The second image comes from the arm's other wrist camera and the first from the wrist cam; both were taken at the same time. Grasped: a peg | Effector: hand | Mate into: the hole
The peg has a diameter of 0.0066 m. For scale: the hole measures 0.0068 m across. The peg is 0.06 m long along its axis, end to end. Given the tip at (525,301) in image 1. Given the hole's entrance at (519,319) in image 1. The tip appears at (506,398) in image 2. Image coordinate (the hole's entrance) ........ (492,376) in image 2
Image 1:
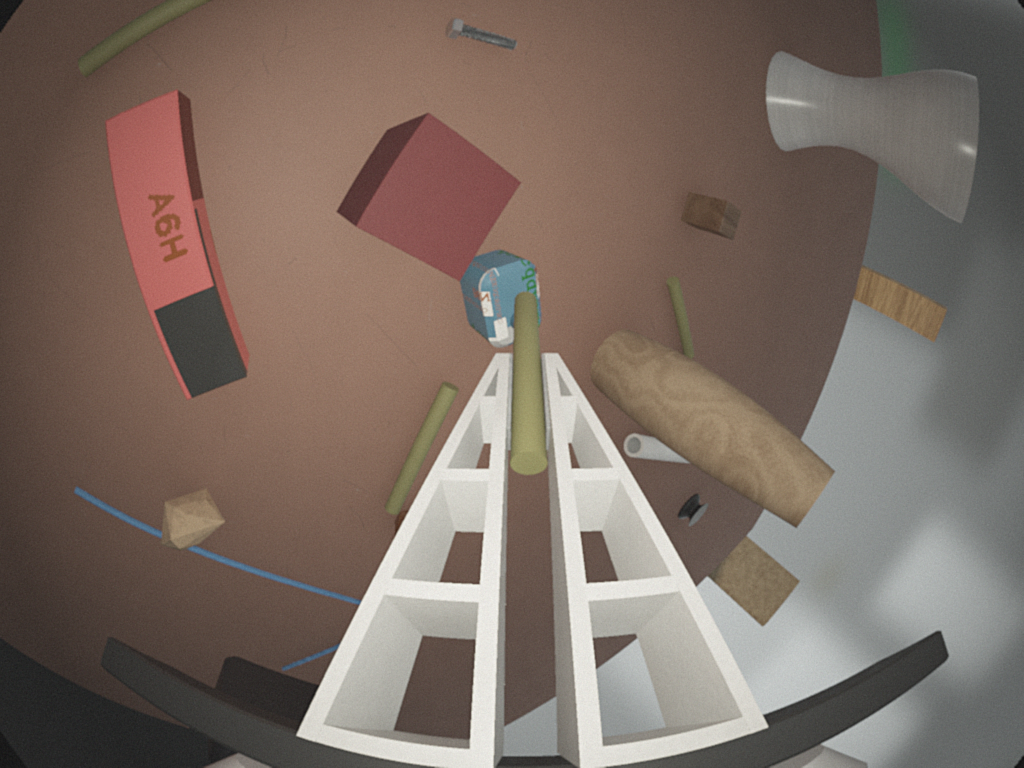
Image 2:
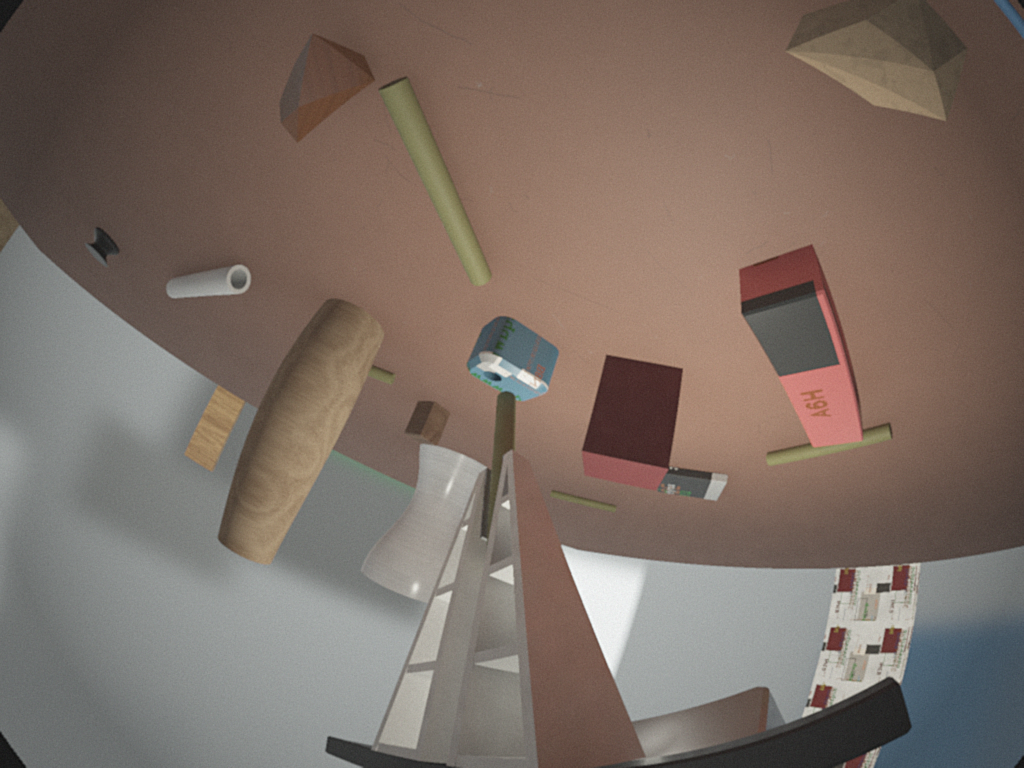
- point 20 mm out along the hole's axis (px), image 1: (557,345)
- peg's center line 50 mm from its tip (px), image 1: (528,422)
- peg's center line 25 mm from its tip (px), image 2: (504,451)
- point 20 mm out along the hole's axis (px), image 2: (471,429)
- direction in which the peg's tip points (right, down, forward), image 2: [0.00, -0.58, 0.81]
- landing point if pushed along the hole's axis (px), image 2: (510,387)
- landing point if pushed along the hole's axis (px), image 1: (517,296)
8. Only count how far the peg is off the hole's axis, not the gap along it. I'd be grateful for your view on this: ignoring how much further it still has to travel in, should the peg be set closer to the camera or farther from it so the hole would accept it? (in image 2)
closer
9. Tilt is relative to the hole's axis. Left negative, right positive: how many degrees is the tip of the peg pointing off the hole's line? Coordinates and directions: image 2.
-10°
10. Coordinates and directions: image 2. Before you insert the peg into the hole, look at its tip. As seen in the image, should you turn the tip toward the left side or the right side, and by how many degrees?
The right side, 10 degrees
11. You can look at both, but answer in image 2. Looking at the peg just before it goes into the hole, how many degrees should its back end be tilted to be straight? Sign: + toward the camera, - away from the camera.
-31°
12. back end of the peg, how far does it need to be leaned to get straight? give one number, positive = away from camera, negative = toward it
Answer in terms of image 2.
+31°
